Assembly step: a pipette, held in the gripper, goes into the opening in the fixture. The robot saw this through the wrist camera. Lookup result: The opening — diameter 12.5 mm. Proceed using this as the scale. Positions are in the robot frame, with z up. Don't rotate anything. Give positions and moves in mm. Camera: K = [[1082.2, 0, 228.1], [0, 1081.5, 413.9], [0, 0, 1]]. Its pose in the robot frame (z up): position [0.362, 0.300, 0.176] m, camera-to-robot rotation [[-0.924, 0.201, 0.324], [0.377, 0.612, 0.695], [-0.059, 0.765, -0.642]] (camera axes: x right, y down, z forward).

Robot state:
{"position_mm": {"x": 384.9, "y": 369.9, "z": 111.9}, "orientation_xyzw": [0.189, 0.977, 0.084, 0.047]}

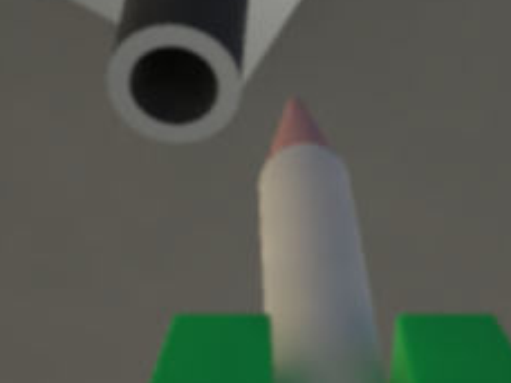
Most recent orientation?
[0.189, 0.977, 0.084, 0.047]
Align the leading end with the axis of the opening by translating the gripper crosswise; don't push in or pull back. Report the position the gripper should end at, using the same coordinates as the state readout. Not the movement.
{"x": 400.3, "y": 363.4, "z": 111.9}
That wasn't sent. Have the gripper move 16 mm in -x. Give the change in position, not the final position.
{"x": -16.0, "y": 0.0, "z": 0.0}
